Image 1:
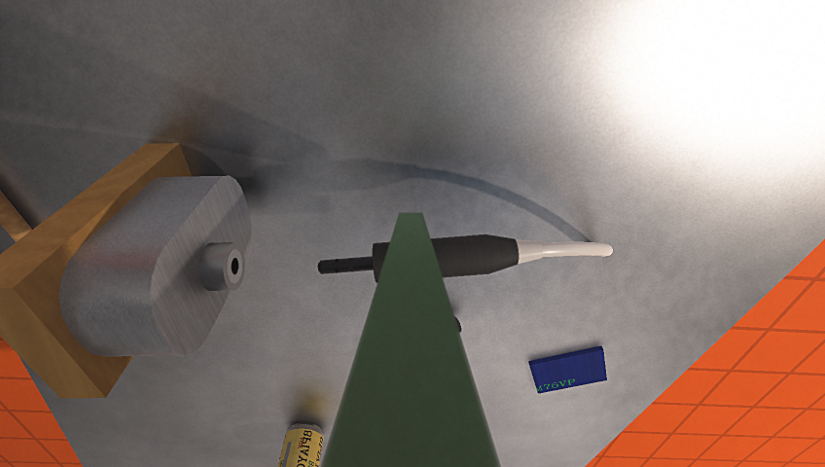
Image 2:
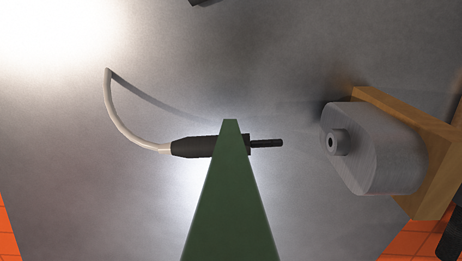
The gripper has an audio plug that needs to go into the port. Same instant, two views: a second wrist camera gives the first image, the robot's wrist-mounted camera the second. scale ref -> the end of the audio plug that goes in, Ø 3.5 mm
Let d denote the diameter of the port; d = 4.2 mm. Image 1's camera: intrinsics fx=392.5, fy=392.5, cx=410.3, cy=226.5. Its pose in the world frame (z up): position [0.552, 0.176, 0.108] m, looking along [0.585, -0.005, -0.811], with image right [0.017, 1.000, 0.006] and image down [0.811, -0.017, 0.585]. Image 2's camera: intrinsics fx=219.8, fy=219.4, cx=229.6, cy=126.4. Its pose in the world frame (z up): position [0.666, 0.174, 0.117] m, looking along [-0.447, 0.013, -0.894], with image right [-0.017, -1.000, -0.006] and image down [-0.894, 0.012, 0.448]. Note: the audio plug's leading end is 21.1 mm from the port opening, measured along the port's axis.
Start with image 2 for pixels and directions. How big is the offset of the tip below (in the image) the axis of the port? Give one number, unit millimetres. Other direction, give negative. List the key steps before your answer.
Tip at (282, 142), port at (330, 142)
Gap along the axis ≈ 21.1 mm
Pushed straight in, it lands at (331, 142)
Its miss has a component of 0.3 px up in the image
Scale that way ≈ 2.3 px/mm
Offset = 0.3 / 2.3 = 0.1 mm
Answer: -0.1
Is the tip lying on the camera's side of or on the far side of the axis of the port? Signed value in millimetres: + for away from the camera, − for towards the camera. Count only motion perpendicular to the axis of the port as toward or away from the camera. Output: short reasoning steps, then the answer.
Image 2: tip at (282, 142), port at (330, 142)
Image 1: tip at (319, 267), port at (234, 266)
Let g be the gap along the axis, d the offset away from image 2's camera, and s the offset downward in image 2
s ≈ -0.1 mm
In image 2 it looks 19.0 mm out along the axis: 0.92 g + 0.4 d = 19.0
In image 1 it looks 0.6 mm across the axis (down is positive): -0.95 d - 0.31 s = 0.6
Solving: g = 20.9 mm, d = -0.6 mm
Answer: -0.6
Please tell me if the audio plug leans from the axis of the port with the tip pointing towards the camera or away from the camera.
Towards
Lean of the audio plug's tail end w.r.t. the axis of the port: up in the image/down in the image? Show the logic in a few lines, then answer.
Tip at (282, 142)
30 mm back along its center line: (214, 146)
If it were straight, that would be at (213, 143)
The difference has a component of 2.8 px down in the image
At about 2.27 px/mm, that's 2.8 / 2.27 = 1.2 mm
Its tail end leans asin(1.2 / 30) = 2° that way, so its tip points up in the image
Answer: Down
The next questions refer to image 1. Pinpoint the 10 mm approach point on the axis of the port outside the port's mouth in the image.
(274, 265)
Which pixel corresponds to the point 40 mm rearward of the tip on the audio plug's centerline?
(480, 254)
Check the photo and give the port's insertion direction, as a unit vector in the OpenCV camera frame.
[-1.00, 0.02, 0.00]
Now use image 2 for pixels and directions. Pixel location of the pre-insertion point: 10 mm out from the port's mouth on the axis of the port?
(307, 142)
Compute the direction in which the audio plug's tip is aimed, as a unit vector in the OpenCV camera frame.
[1.00, -0.06, -0.06]
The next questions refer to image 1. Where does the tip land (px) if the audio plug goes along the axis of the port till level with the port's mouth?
(234, 268)
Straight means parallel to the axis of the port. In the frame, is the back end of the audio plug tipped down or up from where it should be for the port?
up
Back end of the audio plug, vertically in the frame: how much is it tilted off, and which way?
4°, up
